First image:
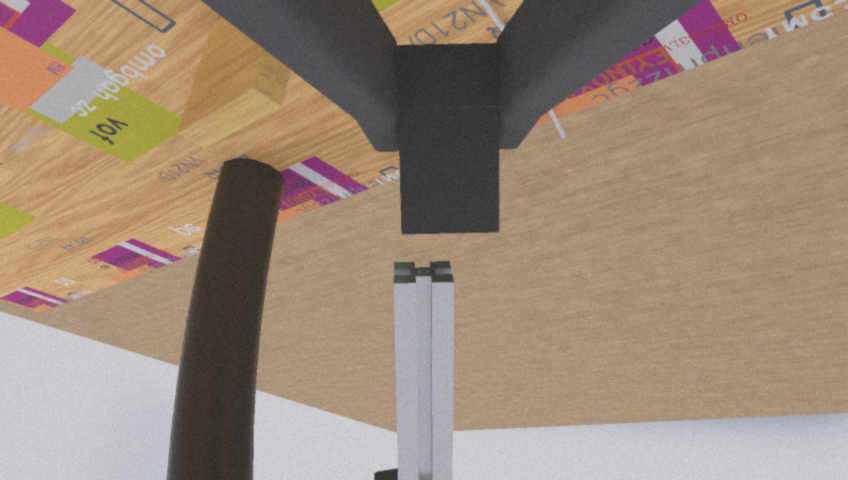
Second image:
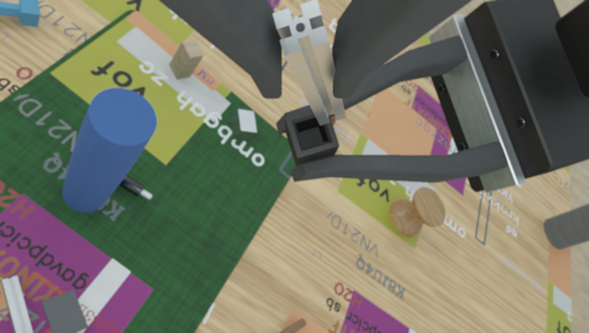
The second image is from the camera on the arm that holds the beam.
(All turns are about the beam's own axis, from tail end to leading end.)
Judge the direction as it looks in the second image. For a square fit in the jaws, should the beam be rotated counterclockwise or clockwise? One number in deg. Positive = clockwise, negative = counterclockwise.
15

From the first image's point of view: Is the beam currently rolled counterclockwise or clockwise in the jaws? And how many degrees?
clockwise, 15 degrees

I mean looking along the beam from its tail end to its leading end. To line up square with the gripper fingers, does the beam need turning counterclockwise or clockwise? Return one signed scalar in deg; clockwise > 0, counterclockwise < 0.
15

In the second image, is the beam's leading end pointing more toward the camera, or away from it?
away
